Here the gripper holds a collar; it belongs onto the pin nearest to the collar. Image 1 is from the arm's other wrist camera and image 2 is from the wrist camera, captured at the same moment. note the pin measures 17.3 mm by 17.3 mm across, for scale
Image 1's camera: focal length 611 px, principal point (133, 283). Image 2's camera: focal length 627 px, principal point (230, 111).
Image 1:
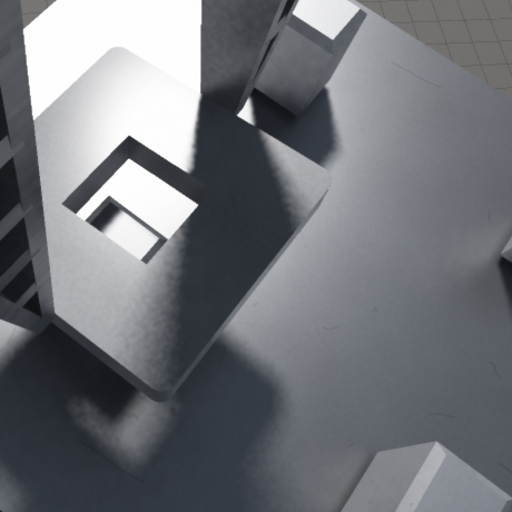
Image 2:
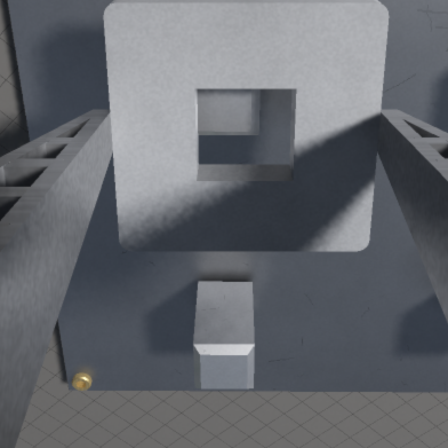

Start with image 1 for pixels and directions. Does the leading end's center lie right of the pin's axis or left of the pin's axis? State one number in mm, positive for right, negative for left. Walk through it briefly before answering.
Leading end at (136, 218), pin at (114, 241)
Gap along the axis ≈ 5.3 mm
Pushed straight on, it lands at (135, 229)
Its miss has a component of 18.3 px right
Scale that way ≈ 4.74 px/mm
Offset = 18.3 / 4.74 = 3.9 mm
Final answer: 3.9
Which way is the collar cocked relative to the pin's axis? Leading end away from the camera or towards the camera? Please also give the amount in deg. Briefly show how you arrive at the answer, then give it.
If it were straight, the collar would be seen about 26° from end-on
It's seen about 30° from end-on
Its back end leans 30 - 26 = 4° away from the camera, so its leading end points towards the camera
Final answer: towards, 4 deg
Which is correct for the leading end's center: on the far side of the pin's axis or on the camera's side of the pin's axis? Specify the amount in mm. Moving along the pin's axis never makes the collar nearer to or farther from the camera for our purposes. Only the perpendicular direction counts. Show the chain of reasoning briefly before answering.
Image 1: leading end at (136, 218), pin at (114, 241)
Image 2: leading end at (244, 121), pin at (222, 105)
Let g be the gap along the axis, d the offset away from image 1's camera, and s the offset to the right in image 1
s ≈ 3.9 mm
In image 1 it looks 5.3 mm out along the axis: 0.41 g + 0.91 d - 0.03 s = 5.3
In image 2 it looks 3.3 mm out along the axis: 0.42 g - 0.51 d + 0.75 s = 3.3
Solving: g = 5.2 mm, d = 3.6 mm
Final answer: far side, 3.6 mm
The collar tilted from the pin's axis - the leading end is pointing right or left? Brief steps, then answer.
Leading end at (136, 218)
10 mm back along its center line: (137, 191)
If it were straight, that would be at (141, 194)
The difference has a component of 4.1 px left
At about 5.3 px/mm, that's 4.1 / 5.3 = 0.8 mm
Its back end leans asin(0.8 / 10) = 5° that way, so its leading end points right
Final answer: right
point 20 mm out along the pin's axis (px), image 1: (119, 196)
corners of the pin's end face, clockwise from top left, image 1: (110, 201), (159, 238), (119, 283), (69, 245)
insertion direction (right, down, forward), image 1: [-0.07, 0.34, 0.94]
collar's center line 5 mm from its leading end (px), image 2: (244, 130)
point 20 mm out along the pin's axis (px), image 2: (220, 148)
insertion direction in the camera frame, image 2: [0.01, -0.43, 0.90]
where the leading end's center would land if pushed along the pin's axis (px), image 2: (244, 111)
